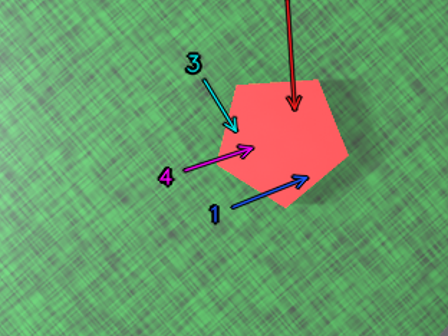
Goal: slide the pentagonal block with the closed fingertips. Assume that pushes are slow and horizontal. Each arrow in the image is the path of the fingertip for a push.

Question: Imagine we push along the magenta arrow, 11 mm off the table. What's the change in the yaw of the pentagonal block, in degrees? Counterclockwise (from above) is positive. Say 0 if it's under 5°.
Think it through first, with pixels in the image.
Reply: The push goes from (184, 170) to (251, 148).
In the image, it goes mostly right.
The center of mass is at (280, 138).
The push's line passes through the center of mass.
Pushing right, through the center of mass, slides it with almost no turn.
Answer: 0
